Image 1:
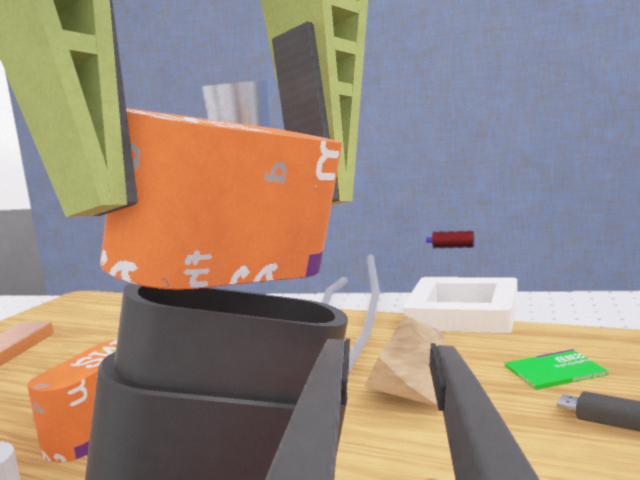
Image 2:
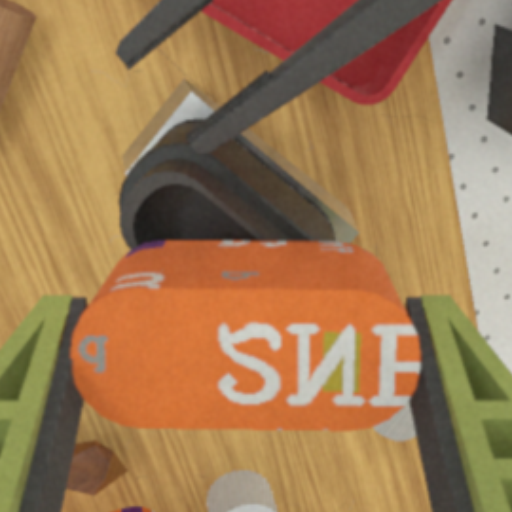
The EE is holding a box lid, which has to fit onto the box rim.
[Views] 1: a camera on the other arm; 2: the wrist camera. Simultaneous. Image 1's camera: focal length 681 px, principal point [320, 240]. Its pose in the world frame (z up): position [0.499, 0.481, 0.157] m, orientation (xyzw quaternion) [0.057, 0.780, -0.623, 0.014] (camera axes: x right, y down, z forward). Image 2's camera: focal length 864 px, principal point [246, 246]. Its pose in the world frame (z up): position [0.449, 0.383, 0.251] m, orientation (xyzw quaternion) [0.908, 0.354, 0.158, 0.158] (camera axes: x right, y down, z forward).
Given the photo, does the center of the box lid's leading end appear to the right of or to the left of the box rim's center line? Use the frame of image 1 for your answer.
left
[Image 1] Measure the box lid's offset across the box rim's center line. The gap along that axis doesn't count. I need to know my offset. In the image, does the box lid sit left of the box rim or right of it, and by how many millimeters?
Left of it, 4.7 mm
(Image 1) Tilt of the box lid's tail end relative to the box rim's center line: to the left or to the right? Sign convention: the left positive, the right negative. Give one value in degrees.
0
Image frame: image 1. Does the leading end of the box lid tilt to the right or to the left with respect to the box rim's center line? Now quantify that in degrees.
0°
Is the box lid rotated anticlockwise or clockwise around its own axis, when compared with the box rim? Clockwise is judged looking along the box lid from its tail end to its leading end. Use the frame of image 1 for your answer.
anticlockwise
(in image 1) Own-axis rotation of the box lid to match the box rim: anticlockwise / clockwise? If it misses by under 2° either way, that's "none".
clockwise
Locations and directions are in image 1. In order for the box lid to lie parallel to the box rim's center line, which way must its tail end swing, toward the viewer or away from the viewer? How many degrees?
0°
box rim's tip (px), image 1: [238, 302]
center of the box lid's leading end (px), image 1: [219, 267]
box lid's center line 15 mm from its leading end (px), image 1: [231, 192]
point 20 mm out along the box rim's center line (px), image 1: [254, 203]
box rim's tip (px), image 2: [231, 271]
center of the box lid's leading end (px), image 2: [249, 300]
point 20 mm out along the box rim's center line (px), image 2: [224, 307]
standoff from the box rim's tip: 6.4 mm
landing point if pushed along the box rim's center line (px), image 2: [250, 289]
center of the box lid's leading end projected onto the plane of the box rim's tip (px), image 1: [214, 299]
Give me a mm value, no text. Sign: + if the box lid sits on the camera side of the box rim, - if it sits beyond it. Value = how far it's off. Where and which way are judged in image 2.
-2.8
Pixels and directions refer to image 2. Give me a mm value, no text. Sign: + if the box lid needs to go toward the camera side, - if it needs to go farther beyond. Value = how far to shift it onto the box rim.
2.8
